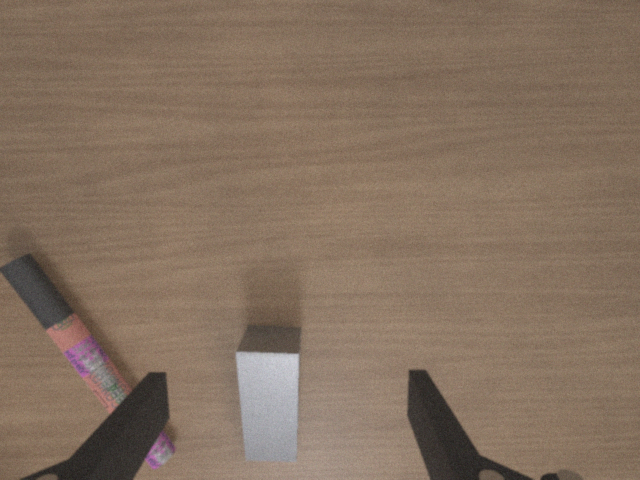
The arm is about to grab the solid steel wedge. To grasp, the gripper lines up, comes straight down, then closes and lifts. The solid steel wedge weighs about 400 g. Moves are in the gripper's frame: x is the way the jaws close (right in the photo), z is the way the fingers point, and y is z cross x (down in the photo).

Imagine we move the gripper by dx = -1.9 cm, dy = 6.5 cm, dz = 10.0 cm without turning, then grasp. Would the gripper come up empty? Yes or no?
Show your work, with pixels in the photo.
Open fingertips: [205, 401] and [333, 400]
Their height above the table: 0.6 cm
Way in: clear.
The fingers overlap it by 1.6 cm from their tips.
Width at the pads: 3.1 cm
Once gripped, the pads press on it head-on.
Weight: about 400 g
Center of mass: [271, 385], 1.2 cm horizontally from the middle of where it's gripped
The pads can hold that.
Answer: No

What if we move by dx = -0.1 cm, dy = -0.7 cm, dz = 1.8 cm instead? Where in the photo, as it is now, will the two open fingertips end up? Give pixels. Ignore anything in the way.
[181, 348] and [393, 346]

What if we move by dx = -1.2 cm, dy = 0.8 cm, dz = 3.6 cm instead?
[173, 363] and [358, 361]

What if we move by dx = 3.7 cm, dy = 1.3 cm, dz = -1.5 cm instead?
[283, 466] and [549, 463]

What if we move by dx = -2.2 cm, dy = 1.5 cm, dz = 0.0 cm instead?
[103, 440] and [338, 437]

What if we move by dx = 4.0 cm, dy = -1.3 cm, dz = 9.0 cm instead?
[304, 276] and [446, 274]

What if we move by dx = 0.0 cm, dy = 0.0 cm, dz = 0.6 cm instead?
[174, 385] and [403, 382]

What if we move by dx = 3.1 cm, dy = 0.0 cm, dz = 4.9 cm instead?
[280, 331] and [453, 330]

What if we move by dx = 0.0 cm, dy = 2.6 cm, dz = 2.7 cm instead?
[198, 418] and [390, 416]
